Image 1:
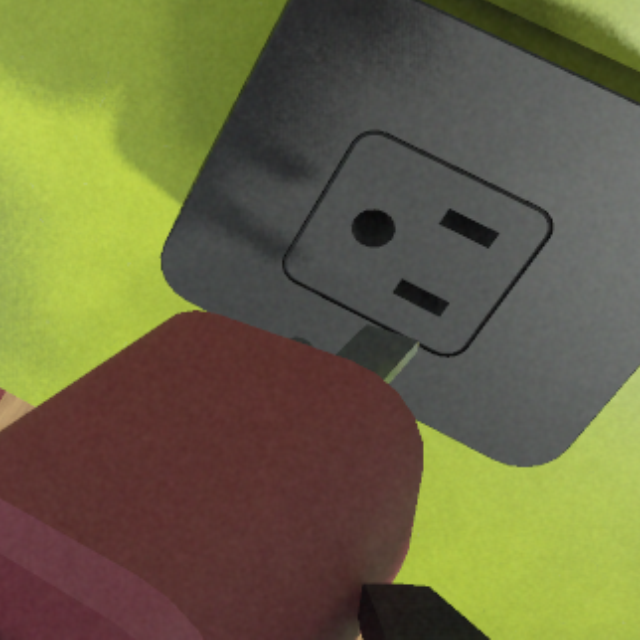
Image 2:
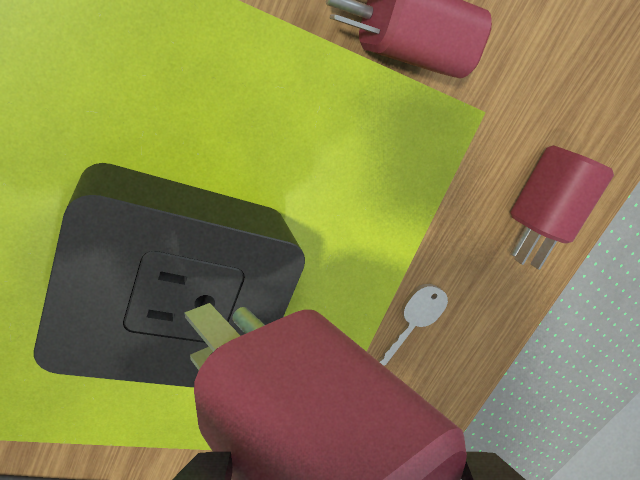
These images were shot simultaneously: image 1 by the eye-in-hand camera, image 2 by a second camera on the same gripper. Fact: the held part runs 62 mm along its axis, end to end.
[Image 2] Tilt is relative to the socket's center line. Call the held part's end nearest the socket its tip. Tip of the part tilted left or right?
Left
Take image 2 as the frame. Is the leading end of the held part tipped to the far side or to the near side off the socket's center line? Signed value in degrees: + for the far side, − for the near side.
-4
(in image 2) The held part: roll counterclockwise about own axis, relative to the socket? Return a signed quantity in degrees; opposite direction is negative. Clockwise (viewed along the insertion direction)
+22
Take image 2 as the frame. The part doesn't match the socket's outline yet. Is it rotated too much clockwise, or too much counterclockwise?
It's rotated too much counterclockwise.
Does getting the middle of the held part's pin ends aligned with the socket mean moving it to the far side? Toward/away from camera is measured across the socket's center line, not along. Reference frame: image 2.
Yes
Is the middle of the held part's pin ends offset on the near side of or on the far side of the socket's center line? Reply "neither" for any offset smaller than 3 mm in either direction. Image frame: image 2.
Near side
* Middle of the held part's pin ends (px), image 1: x=345, y=368
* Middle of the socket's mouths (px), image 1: x=411, y=247
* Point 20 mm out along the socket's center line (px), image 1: x=416, y=315
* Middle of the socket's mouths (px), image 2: x=184, y=300
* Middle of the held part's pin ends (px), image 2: x=218, y=322
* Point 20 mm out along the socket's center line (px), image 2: x=188, y=342
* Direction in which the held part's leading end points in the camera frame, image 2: [-0.61, -0.41, 0.68]
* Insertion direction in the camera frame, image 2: [-0.28, -0.43, 0.86]
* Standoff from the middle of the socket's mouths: 23 mm
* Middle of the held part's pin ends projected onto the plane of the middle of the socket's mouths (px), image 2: x=209, y=275
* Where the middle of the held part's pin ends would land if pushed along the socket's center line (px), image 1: x=349, y=282
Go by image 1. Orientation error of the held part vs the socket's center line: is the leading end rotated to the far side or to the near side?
Far side
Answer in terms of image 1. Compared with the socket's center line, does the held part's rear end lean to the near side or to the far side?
Near side
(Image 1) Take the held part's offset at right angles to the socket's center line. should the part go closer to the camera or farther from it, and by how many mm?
closer to the camera, 6 mm
